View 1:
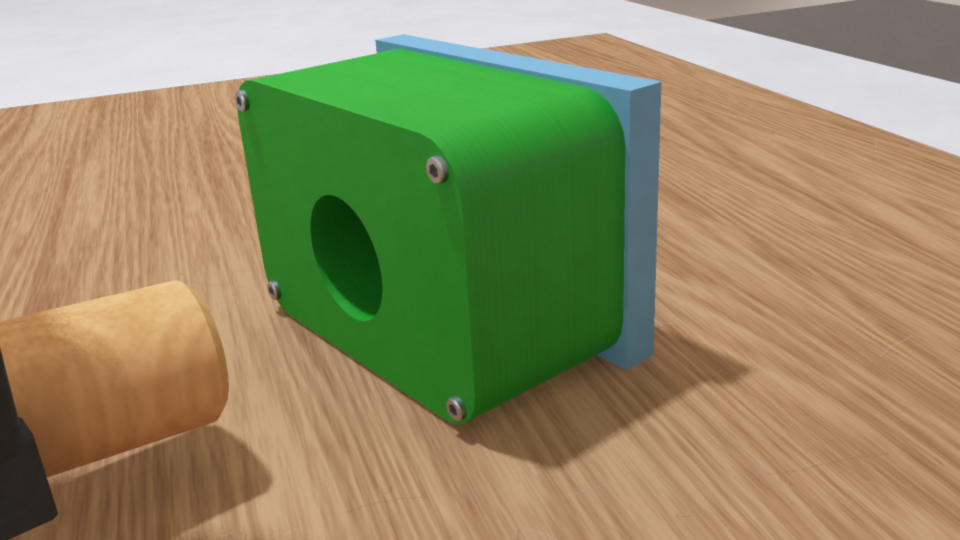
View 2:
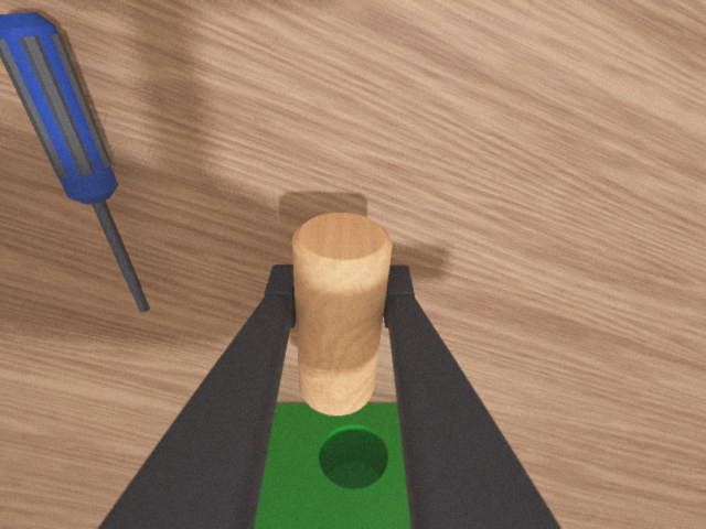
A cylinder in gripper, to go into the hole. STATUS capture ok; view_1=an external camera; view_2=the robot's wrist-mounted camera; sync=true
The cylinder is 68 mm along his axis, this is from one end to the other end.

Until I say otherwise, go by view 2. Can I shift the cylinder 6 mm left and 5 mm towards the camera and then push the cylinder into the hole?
No. That move goes the wrong way. Swing the cylinder's tail end 2° left and 4° away from the camera, pivoting on its leading end. Shift the cylinder 6 mm right and 5 mm towards the camera. Then guide it straight in.
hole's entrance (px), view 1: [344, 258]
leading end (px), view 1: [203, 348]
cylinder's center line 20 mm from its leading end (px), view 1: [96, 379]
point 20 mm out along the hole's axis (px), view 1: [262, 287]
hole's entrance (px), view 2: [353, 454]
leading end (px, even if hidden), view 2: [336, 385]
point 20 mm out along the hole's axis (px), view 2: [353, 424]
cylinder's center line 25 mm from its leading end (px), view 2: [338, 340]
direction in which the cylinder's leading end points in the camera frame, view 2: [-0.05, 0.80, 0.60]
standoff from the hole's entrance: 37 mm
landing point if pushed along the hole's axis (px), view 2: [338, 444]
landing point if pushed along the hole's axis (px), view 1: [363, 288]
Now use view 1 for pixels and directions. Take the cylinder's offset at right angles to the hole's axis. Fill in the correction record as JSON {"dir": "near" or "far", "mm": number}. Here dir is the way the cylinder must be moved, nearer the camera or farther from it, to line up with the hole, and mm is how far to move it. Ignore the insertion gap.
{"dir": "far", "mm": 4}
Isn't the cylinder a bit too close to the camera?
Yes
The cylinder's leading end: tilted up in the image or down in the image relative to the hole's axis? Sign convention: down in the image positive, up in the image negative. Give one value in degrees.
5
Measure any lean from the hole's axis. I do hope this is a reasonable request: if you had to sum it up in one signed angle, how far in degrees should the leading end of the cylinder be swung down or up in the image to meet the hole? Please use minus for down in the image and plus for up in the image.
+5°
